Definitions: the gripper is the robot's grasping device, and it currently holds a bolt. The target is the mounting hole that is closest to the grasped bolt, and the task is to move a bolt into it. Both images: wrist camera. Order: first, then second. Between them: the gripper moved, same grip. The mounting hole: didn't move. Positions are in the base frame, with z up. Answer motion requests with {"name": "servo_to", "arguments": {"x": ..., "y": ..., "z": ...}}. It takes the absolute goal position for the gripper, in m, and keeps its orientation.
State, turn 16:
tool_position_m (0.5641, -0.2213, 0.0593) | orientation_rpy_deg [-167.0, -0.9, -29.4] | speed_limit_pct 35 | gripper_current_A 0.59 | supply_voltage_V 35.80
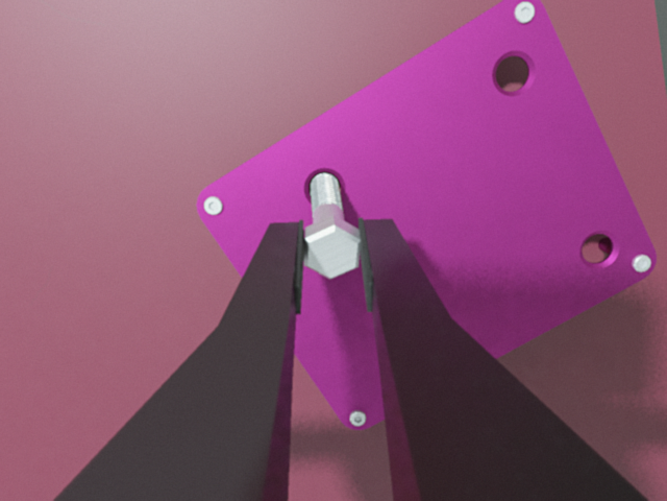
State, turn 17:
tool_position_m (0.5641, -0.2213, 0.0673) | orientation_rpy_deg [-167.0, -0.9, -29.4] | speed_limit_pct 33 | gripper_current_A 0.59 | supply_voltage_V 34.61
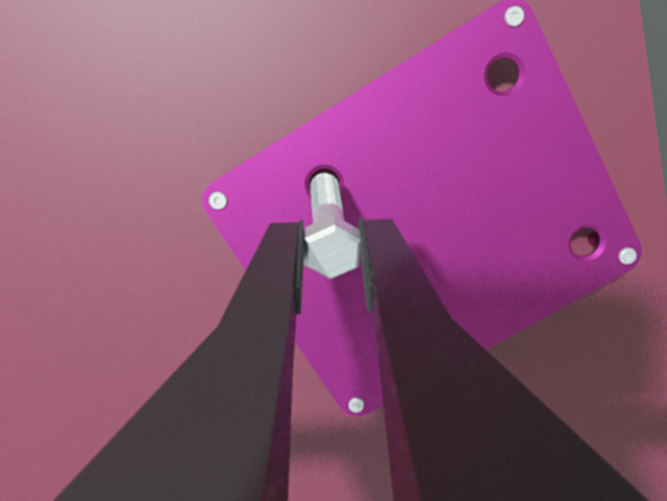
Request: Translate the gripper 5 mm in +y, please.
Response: {"name": "servo_to", "arguments": {"x": 0.5641, "y": -0.2163, "z": 0.0673}}

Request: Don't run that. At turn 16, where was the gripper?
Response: (0.5641, -0.2213, 0.0593)

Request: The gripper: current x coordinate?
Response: 0.5641 m
